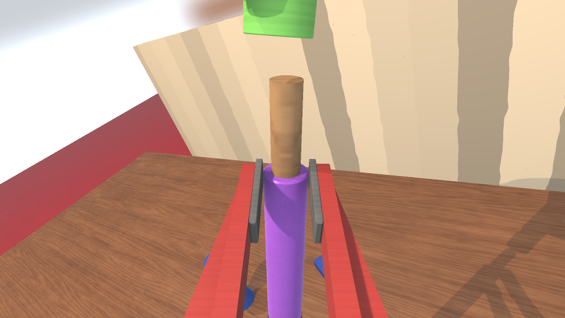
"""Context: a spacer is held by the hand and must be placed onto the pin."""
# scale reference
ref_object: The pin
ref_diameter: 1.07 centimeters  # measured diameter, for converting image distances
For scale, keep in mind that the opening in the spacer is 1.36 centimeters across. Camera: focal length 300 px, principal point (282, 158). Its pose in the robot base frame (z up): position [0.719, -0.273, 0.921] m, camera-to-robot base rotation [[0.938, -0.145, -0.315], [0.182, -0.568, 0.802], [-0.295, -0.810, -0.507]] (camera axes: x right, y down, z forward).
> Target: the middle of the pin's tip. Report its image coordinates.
(286, 79)
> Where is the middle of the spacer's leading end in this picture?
(278, 36)
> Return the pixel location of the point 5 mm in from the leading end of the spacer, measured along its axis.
(279, 16)
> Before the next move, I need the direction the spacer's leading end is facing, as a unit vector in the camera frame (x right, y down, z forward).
[-0.07, 0.92, 0.38]
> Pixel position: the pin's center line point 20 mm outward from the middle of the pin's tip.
(286, 7)
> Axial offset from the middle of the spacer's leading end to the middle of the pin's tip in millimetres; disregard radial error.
13.0 mm
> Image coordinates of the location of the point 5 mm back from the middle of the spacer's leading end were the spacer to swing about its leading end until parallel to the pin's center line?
(278, 16)
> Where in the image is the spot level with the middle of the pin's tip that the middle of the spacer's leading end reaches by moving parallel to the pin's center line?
(278, 82)
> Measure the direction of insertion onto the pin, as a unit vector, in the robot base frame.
[-0.28, -0.11, -0.95]
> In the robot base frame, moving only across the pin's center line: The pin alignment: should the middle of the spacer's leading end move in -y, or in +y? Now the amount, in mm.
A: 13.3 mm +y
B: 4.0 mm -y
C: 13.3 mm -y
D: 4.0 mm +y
D
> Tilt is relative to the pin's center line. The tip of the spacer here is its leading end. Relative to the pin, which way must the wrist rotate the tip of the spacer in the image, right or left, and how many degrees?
Right, 4 degrees
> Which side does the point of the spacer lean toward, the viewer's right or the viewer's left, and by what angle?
The viewer's left, 4°
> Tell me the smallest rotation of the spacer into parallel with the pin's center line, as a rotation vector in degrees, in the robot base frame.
[7, -3, -2]
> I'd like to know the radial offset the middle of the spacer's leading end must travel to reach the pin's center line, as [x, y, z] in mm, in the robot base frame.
[1.5, 4.0, -0.9]
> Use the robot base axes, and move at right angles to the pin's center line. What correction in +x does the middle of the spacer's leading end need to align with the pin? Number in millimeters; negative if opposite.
1.5
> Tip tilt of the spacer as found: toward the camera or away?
As found, the tip is tilted 6° toward the camera.
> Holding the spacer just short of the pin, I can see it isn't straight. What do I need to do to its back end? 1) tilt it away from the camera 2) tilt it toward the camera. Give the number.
2
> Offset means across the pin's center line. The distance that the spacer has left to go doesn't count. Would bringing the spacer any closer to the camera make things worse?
Yes
